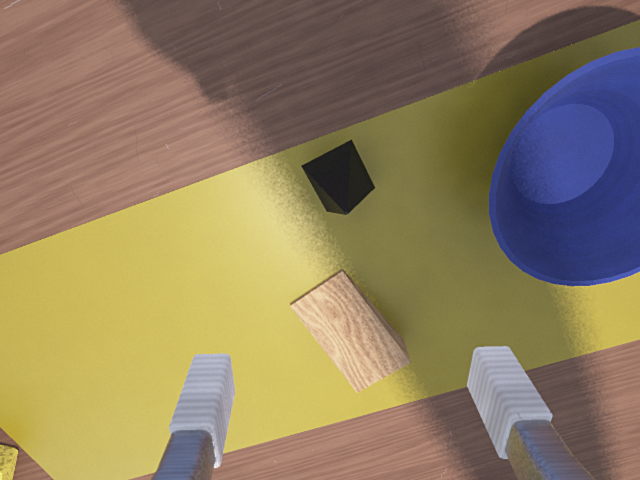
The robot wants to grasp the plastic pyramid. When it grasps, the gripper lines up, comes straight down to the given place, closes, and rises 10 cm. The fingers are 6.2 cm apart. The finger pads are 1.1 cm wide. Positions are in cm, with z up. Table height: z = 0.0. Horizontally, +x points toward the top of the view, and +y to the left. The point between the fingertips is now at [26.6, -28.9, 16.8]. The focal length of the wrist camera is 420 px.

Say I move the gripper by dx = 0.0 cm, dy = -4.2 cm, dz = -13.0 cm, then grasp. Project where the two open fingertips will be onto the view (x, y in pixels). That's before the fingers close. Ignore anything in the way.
[349, 196] and [463, 194]

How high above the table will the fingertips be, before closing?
3.7 cm

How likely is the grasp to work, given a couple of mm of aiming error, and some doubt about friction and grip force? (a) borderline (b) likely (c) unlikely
c
